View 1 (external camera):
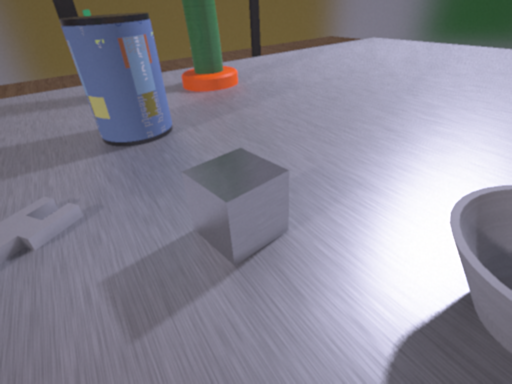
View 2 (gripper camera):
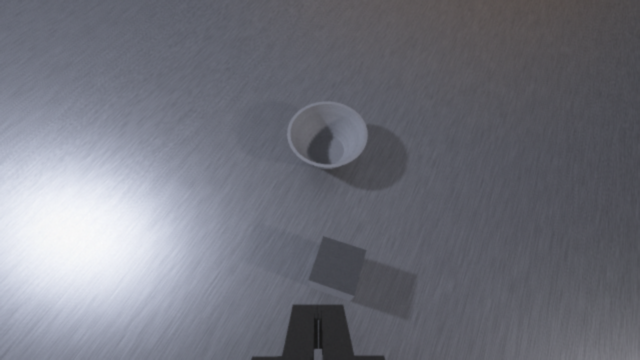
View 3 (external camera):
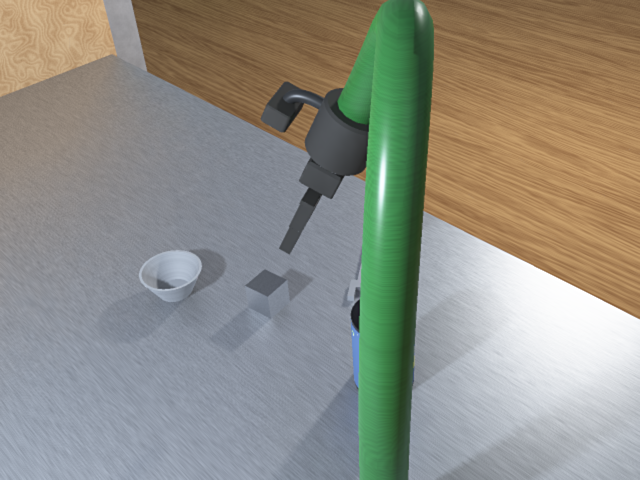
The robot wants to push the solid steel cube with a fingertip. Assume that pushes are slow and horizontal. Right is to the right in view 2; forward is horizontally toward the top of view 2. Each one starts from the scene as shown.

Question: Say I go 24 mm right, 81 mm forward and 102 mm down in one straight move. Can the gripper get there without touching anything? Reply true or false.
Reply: false

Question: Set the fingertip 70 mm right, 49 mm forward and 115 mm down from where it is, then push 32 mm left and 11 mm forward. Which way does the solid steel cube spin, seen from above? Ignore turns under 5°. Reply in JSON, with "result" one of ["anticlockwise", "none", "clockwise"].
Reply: {"result": "anticlockwise"}

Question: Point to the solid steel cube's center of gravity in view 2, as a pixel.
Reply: (336, 269)
